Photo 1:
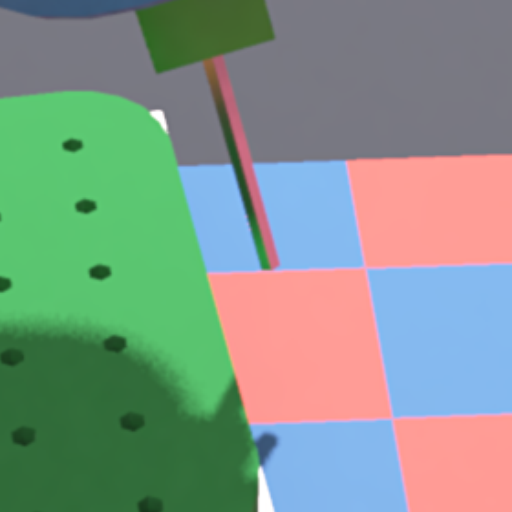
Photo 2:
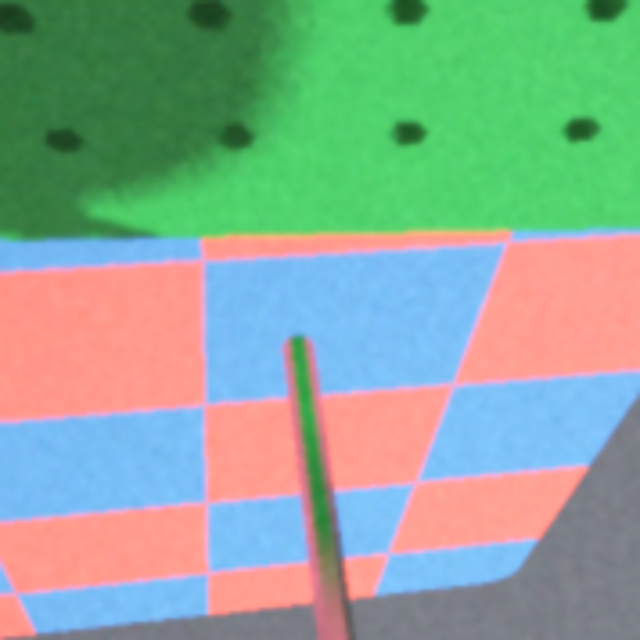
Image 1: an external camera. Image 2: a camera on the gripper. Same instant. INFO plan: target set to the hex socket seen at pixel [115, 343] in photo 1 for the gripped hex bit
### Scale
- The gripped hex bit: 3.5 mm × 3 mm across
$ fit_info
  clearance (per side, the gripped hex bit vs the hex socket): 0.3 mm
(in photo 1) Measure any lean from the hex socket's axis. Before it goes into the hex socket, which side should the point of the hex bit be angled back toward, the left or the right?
It should be angled back toward the left.

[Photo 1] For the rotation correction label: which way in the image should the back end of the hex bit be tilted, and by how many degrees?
Right, 13.9°

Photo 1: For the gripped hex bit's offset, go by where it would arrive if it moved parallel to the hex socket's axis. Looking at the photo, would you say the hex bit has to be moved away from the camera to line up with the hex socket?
No

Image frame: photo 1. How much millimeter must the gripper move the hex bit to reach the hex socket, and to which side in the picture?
23.7 mm to the left

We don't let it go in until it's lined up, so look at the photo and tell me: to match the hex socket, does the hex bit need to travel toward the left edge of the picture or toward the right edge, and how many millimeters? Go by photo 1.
Toward the left edge, 23.7 mm

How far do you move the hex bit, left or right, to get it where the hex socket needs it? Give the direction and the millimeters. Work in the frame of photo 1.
23.7 mm left

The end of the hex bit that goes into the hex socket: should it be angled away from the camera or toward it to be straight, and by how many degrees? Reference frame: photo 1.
Away from the camera, 5.9°

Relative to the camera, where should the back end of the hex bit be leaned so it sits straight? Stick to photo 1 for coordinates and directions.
Toward the camera
